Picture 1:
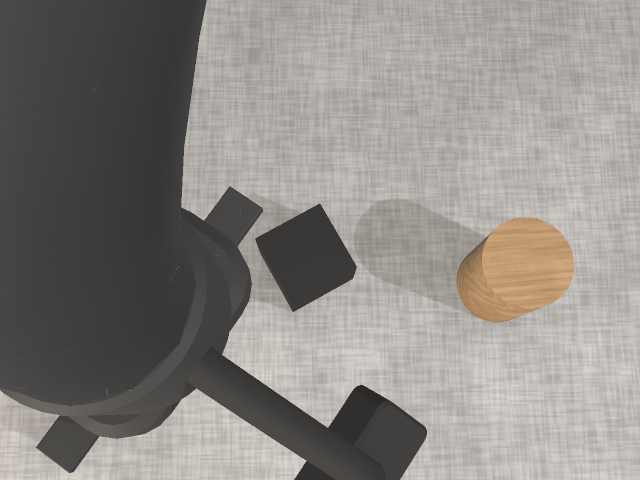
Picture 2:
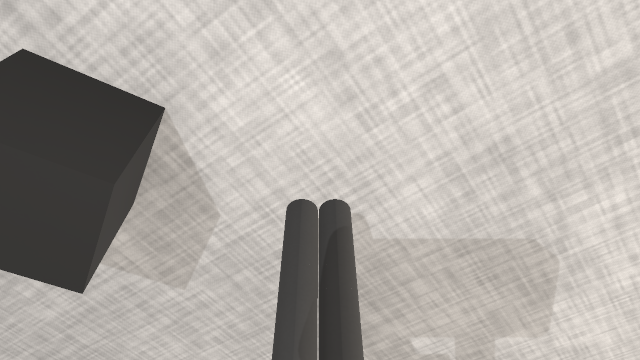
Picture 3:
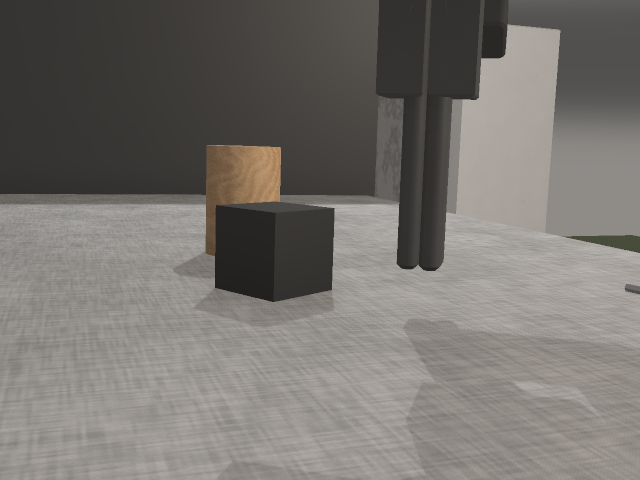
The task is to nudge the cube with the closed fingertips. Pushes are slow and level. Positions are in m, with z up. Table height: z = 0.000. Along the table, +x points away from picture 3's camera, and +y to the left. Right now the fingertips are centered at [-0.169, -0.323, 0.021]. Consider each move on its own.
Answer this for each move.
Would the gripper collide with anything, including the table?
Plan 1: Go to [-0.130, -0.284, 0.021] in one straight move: Yes
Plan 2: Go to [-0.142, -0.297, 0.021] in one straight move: No
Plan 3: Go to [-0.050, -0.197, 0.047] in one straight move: Yes
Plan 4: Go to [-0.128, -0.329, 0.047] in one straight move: No
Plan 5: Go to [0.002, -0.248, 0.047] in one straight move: Yes
